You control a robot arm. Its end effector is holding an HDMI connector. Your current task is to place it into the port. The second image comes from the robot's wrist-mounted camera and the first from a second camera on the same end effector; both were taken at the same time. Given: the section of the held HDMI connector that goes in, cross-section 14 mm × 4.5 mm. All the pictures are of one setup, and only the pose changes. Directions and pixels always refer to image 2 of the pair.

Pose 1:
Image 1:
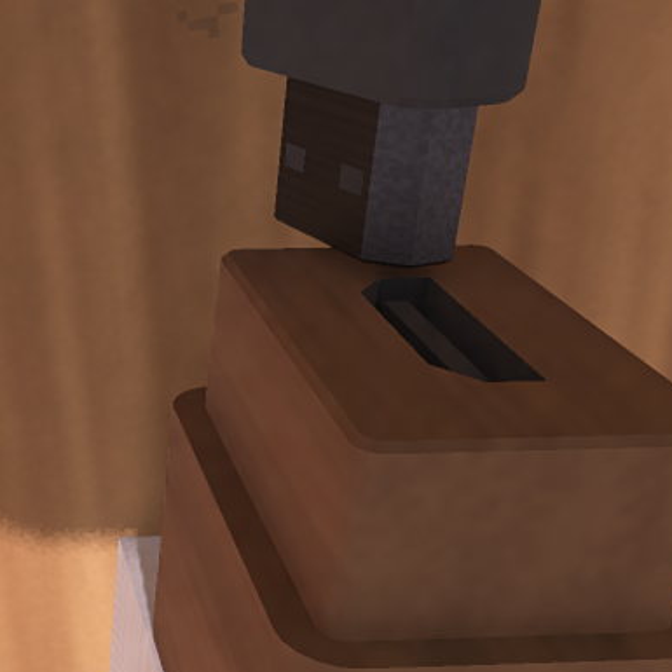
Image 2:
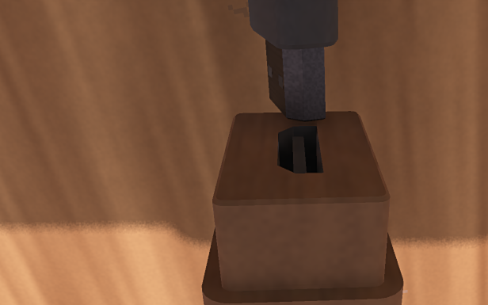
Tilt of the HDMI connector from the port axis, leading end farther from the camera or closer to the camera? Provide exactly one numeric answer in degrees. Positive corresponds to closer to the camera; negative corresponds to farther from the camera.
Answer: 2

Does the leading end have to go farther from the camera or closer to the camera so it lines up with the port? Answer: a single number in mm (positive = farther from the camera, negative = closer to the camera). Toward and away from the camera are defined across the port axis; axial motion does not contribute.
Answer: -13
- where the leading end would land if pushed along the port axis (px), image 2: [294, 110]
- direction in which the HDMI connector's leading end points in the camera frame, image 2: [0.03, 0.87, 0.49]

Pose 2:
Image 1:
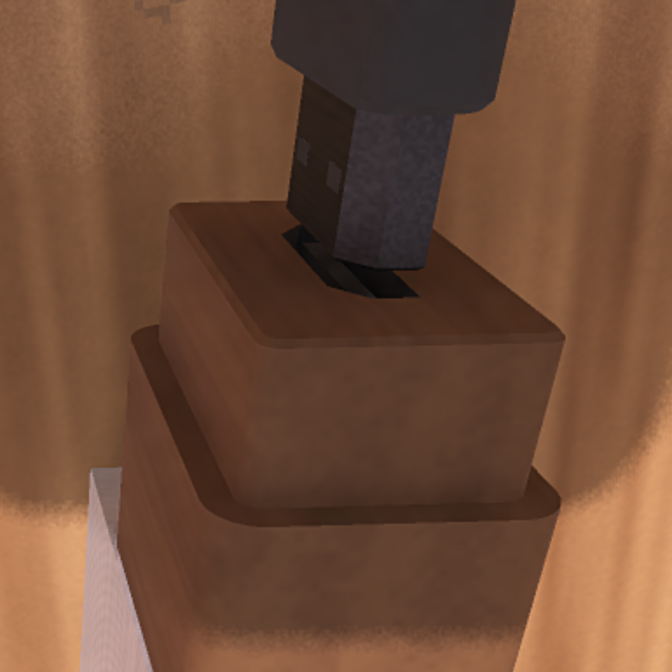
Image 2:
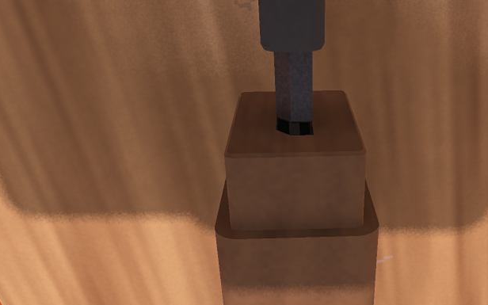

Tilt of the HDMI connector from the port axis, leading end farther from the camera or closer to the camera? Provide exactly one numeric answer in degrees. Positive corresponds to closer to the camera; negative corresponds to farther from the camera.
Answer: 0

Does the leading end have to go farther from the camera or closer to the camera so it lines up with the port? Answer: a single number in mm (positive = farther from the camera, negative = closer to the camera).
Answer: 0
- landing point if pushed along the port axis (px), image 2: [294, 117]
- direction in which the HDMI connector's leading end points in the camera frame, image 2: [0.00, 0.86, 0.51]
